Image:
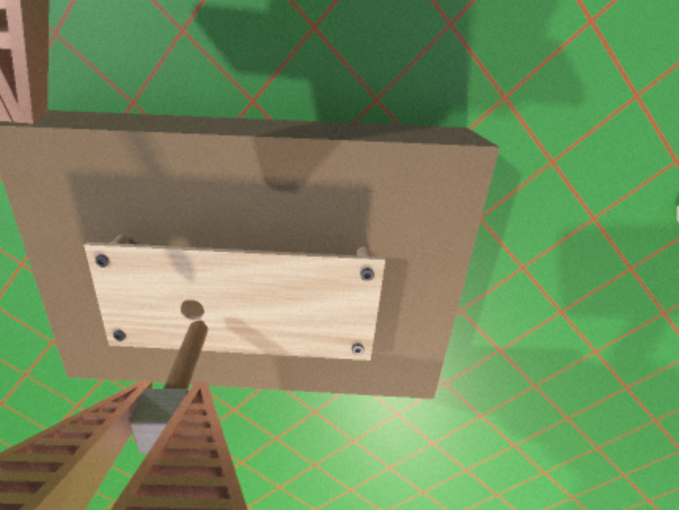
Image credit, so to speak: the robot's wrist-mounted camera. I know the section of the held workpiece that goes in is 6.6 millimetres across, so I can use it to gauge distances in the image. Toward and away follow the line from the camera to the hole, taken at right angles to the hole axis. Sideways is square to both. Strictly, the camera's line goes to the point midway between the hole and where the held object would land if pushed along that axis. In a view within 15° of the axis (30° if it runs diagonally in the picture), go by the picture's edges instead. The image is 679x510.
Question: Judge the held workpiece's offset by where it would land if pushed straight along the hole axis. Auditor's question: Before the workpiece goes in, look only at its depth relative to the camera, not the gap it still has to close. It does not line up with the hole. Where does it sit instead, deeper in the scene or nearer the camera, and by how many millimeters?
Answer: Nearer the camera, 4.0 mm
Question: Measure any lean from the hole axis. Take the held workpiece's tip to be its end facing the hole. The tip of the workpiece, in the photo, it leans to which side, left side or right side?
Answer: left
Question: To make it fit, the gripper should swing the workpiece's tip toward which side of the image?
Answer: Right
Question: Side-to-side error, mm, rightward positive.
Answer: 4.7 mm
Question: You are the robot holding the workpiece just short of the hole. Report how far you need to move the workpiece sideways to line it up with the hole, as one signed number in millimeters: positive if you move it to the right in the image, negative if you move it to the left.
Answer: -4.7 mm
